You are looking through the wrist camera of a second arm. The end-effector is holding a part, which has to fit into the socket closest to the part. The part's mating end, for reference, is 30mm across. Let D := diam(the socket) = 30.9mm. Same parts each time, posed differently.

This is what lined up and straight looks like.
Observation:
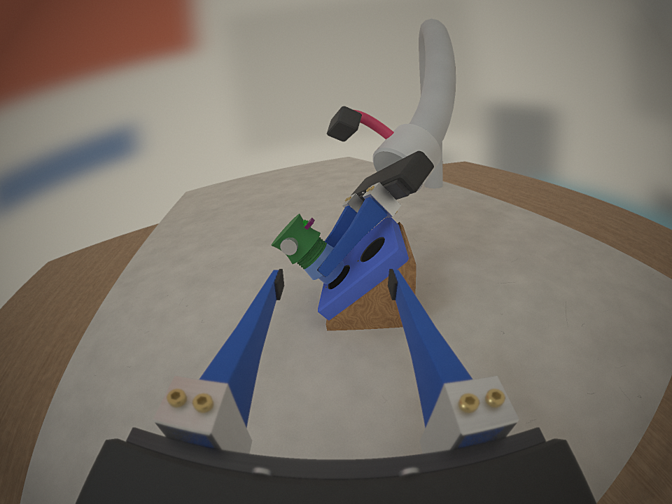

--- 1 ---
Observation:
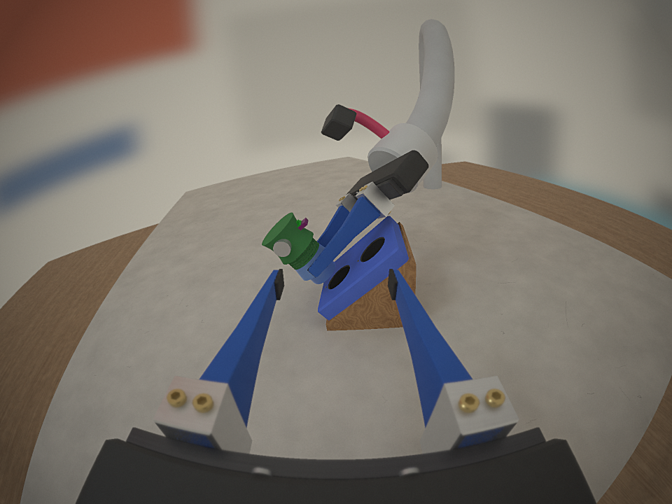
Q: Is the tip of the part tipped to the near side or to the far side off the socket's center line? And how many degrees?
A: far side, 8°

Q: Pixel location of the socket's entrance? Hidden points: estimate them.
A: (338, 277)

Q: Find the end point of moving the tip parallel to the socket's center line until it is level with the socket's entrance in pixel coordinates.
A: (334, 281)

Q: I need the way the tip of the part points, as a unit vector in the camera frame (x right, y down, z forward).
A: [0.65, 0.64, 0.40]

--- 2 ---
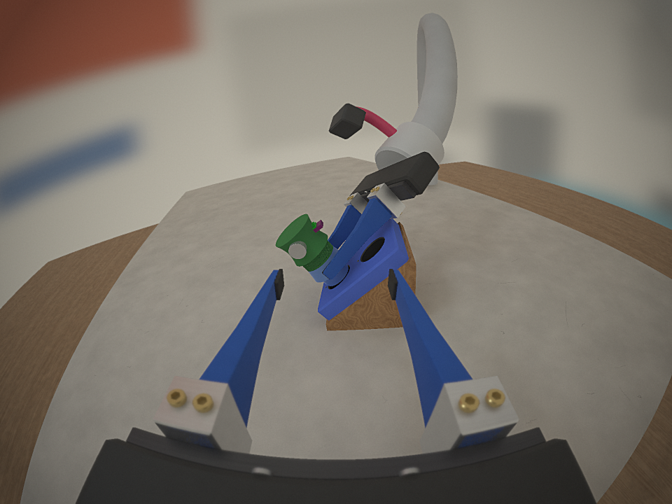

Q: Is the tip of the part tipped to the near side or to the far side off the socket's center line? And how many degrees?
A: far side, 10°

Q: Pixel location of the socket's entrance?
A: (338, 277)

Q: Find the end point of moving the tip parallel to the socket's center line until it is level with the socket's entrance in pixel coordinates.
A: (339, 277)

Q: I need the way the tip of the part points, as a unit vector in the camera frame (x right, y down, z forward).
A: [0.63, 0.65, 0.42]

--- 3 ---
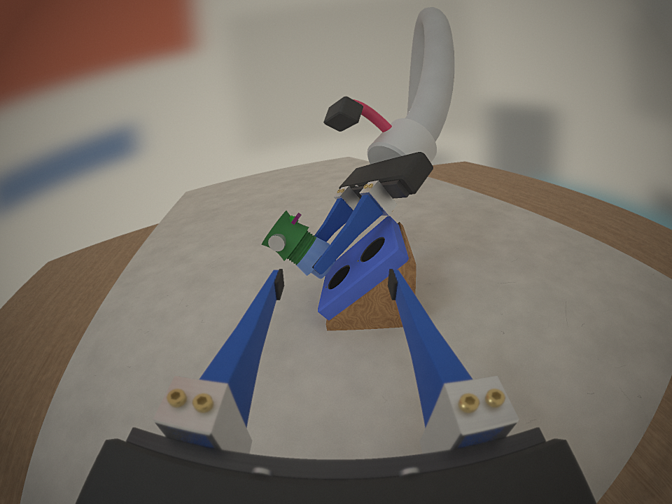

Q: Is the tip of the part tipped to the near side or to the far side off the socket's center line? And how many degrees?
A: near side, 6°

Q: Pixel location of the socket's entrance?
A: (338, 277)

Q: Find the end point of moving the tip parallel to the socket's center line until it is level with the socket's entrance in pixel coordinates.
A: (339, 277)

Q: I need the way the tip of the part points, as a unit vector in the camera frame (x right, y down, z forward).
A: [0.79, 0.59, 0.17]

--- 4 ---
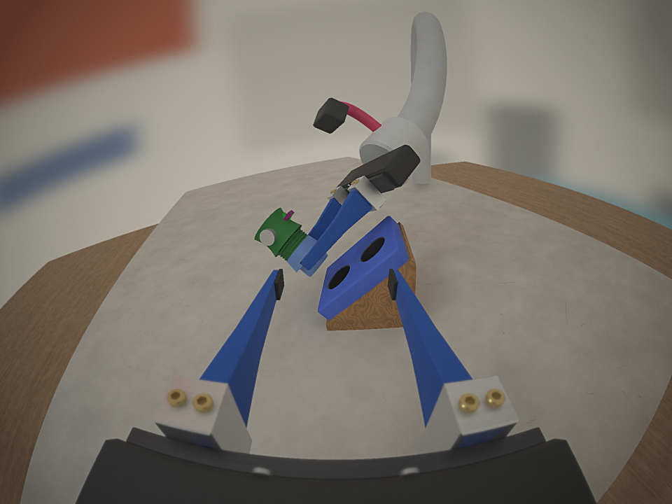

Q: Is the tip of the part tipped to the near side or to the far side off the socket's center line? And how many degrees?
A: near side, 12°

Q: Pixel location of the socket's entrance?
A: (338, 277)

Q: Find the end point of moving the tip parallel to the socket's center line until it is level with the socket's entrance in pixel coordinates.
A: (335, 280)

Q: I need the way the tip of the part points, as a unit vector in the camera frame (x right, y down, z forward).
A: [0.77, 0.63, 0.06]

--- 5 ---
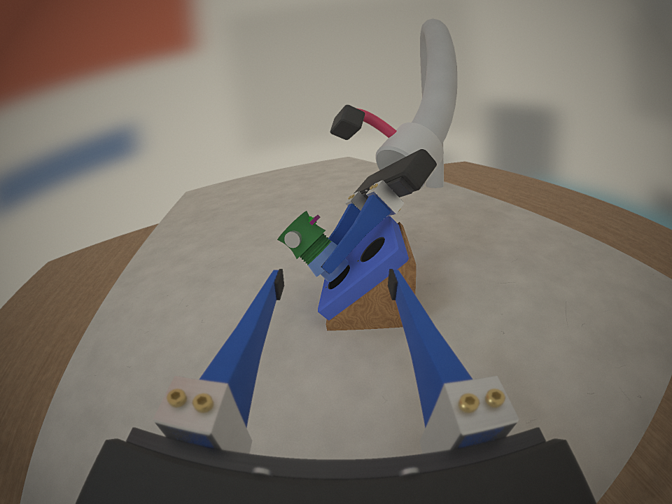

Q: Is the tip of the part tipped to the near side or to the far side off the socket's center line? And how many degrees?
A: near side, 10°

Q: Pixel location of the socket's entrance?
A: (338, 277)

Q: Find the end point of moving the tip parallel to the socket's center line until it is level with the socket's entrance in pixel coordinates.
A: (341, 274)

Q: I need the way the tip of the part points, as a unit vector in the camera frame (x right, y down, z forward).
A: [0.70, 0.71, 0.08]

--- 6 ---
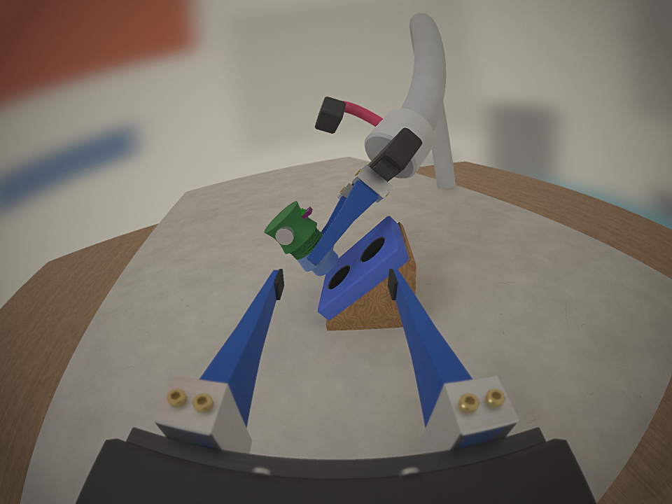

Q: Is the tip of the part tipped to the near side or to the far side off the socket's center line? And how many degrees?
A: far side, 8°

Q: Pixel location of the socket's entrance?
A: (338, 277)

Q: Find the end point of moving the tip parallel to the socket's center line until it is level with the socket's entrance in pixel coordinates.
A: (341, 277)

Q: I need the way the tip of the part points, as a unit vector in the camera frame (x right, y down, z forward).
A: [0.63, 0.68, 0.38]

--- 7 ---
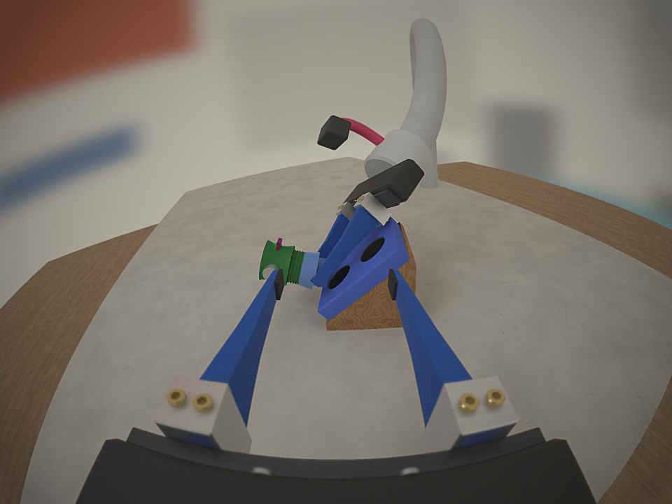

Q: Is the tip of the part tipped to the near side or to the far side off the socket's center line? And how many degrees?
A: near side, 11°

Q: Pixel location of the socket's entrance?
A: (338, 277)

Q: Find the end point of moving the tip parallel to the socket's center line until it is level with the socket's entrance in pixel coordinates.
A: (335, 280)

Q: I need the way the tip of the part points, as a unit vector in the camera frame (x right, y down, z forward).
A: [0.97, 0.21, 0.10]
